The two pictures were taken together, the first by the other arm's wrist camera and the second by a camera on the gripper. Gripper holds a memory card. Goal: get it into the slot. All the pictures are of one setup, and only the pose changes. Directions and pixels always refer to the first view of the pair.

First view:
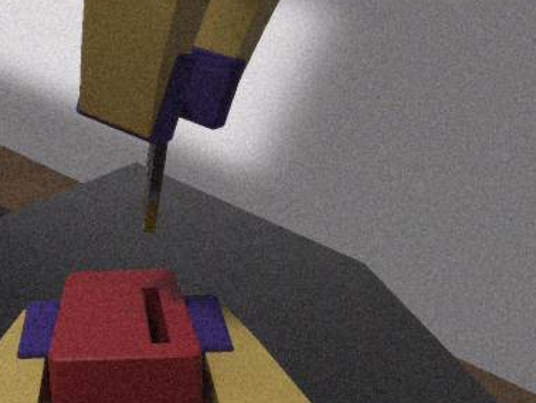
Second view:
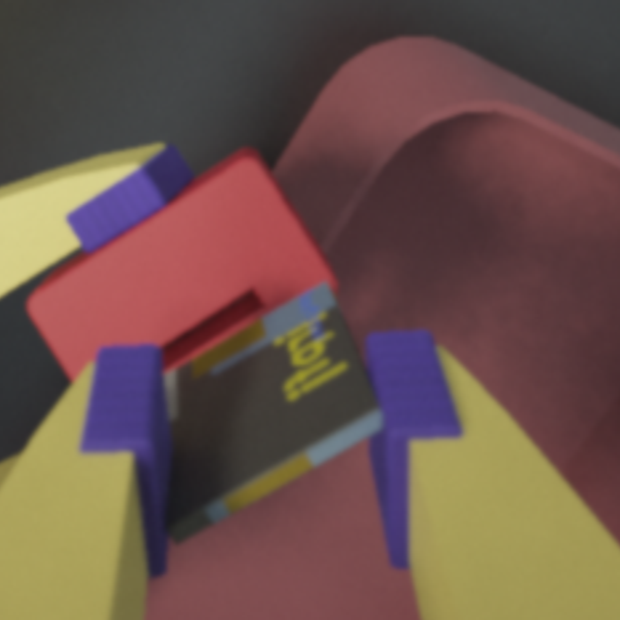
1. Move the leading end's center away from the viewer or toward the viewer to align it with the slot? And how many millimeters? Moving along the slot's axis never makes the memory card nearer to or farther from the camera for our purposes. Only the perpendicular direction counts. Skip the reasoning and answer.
toward, 11 mm
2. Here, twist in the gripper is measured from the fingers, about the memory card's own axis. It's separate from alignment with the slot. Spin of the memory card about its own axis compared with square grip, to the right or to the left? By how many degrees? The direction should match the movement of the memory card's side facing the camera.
right, 27°

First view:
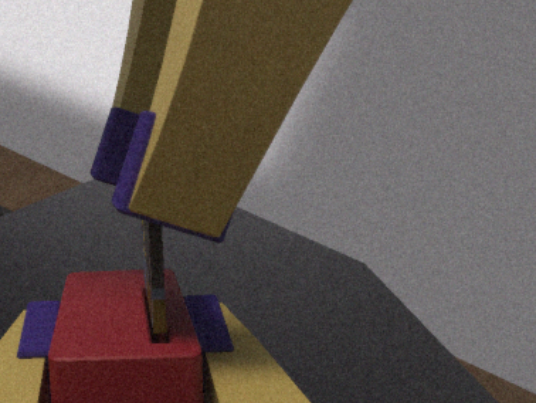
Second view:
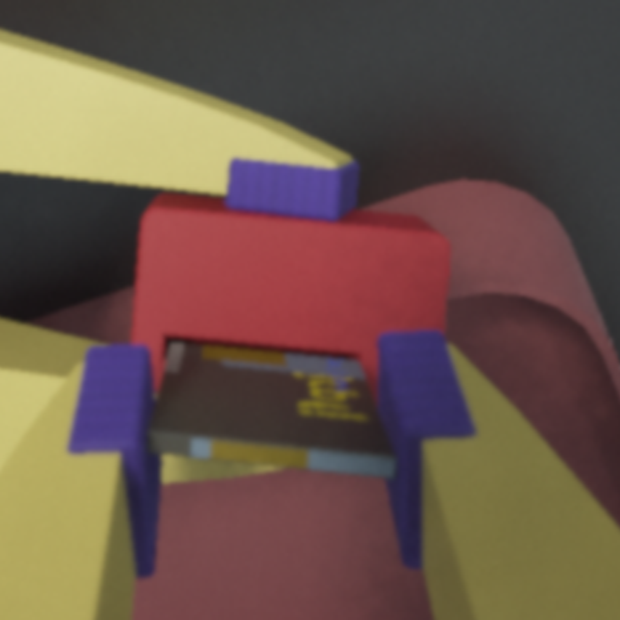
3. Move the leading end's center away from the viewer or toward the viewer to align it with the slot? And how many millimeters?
0 mm
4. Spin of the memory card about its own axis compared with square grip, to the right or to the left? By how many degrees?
left, 8°

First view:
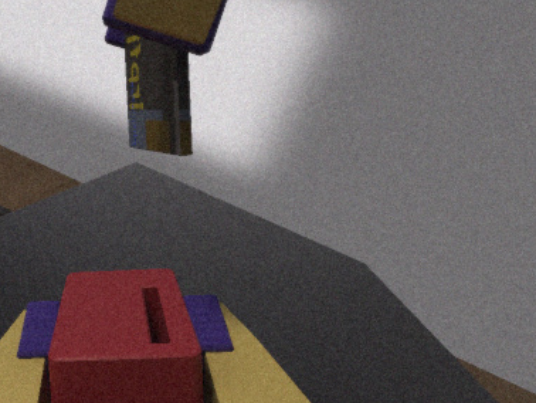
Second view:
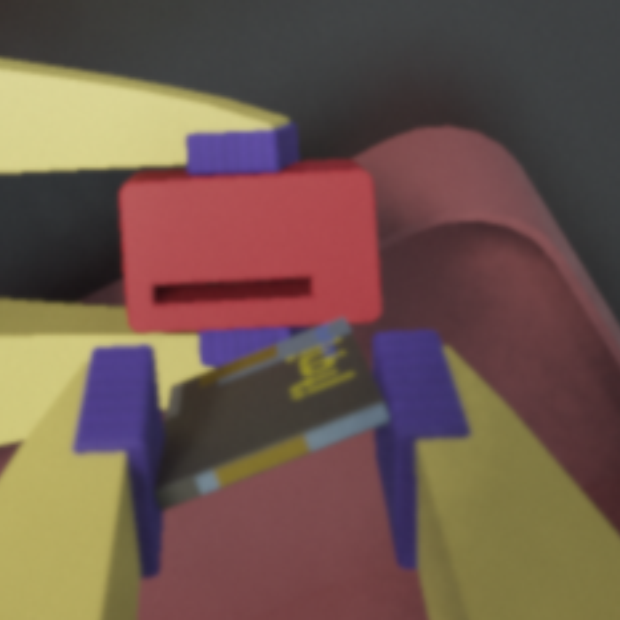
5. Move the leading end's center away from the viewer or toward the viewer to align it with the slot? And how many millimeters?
toward, 4 mm
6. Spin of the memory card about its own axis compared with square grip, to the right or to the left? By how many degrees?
right, 18°

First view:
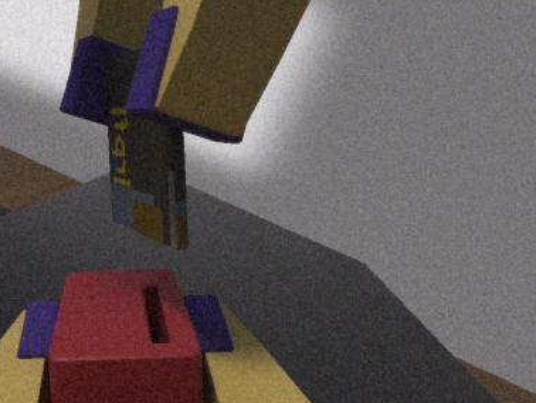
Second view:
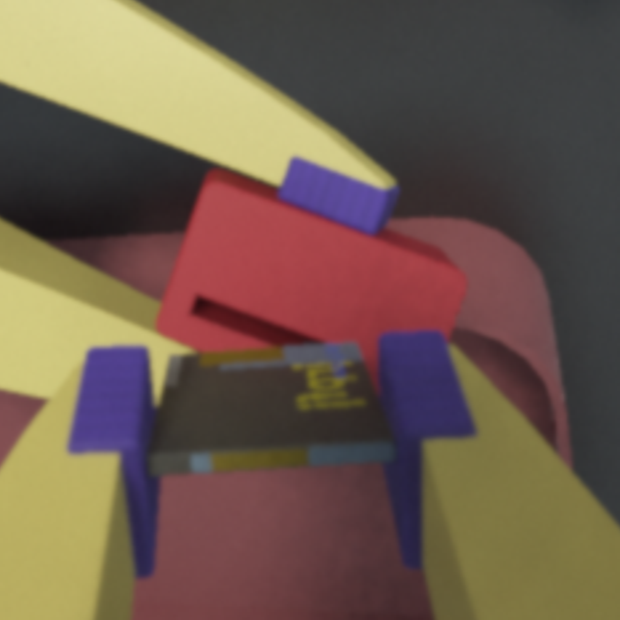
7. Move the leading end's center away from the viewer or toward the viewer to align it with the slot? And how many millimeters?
away, 3 mm
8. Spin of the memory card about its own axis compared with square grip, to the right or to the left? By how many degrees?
right, 1°

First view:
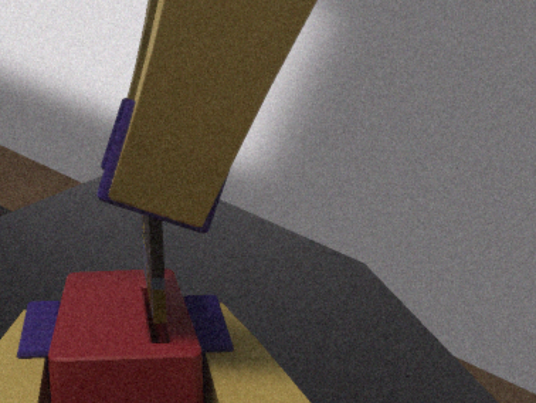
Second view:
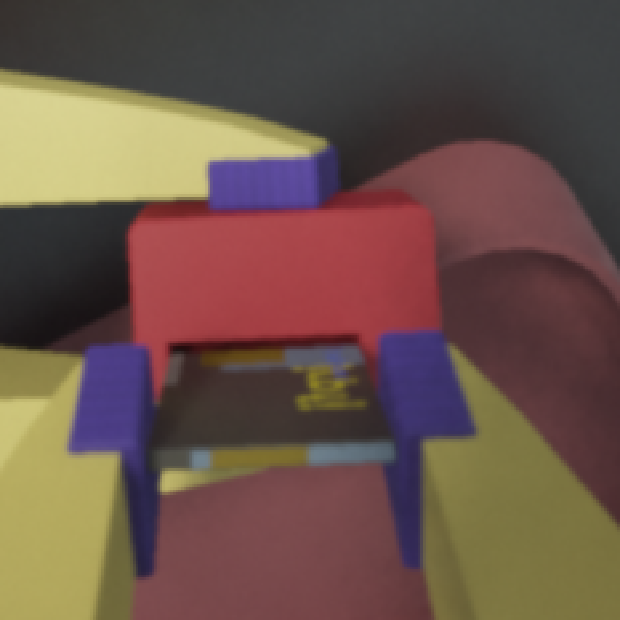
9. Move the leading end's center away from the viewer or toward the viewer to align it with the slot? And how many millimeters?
0 mm
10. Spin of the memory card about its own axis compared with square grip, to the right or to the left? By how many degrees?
0°

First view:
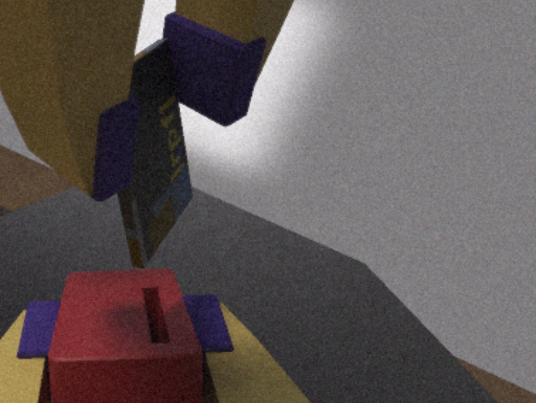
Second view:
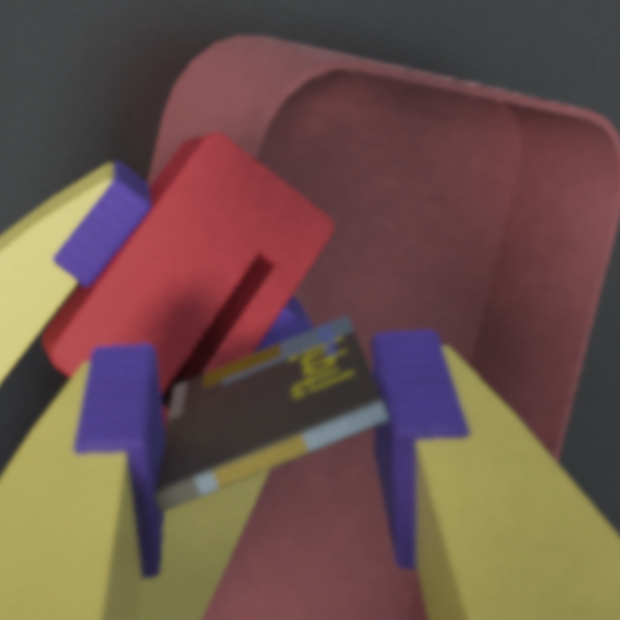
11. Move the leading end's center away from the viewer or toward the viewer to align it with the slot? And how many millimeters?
0 mm
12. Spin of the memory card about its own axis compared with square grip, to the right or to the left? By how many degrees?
right, 20°
